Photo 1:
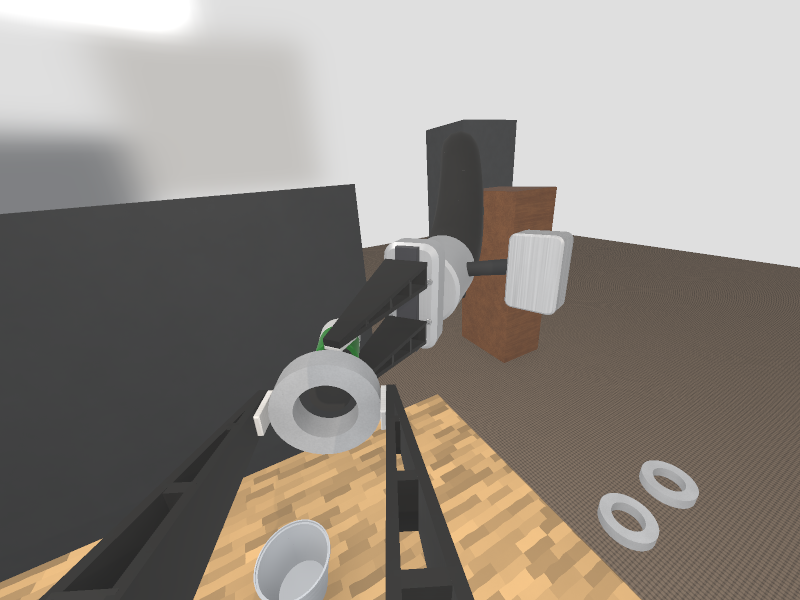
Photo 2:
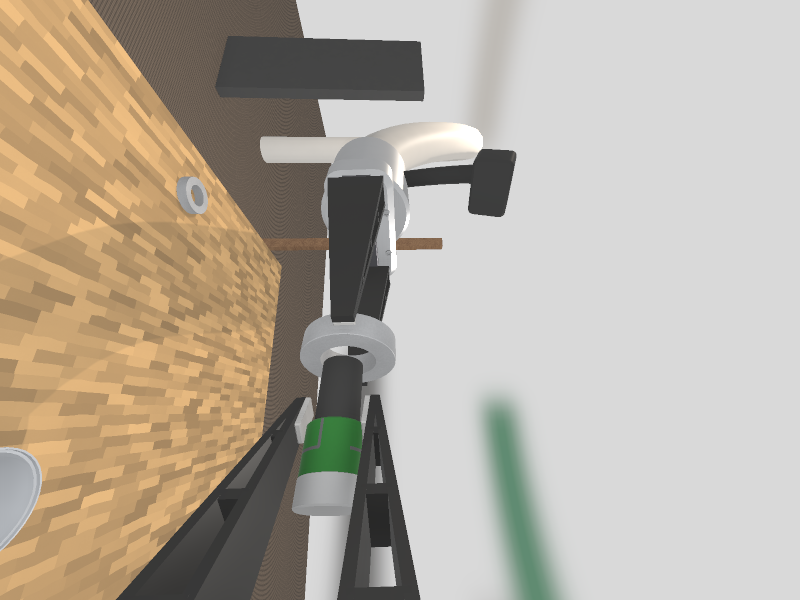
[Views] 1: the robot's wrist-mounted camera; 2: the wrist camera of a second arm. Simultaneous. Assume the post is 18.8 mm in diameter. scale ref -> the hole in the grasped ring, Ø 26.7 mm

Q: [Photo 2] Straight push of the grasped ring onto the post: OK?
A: Yes. It's lined up and straight, so slide it straight on.
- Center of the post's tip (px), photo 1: (330, 395)
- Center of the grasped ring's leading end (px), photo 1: (329, 394)
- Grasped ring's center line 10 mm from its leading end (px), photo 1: (326, 409)
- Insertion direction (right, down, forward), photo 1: [-0.09, -0.36, 0.93]
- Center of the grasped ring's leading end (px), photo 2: (348, 361)
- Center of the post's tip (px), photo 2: (343, 365)
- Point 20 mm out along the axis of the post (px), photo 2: (347, 331)
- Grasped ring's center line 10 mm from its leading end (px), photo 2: (350, 344)
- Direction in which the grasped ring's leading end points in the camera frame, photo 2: [0.02, 0.74, -0.67]
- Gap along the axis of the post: 2.2 mm
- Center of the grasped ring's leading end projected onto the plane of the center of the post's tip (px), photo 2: (348, 365)
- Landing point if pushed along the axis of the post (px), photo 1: (329, 391)
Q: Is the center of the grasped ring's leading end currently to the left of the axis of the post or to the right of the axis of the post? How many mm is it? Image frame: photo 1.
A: 0.5 mm left
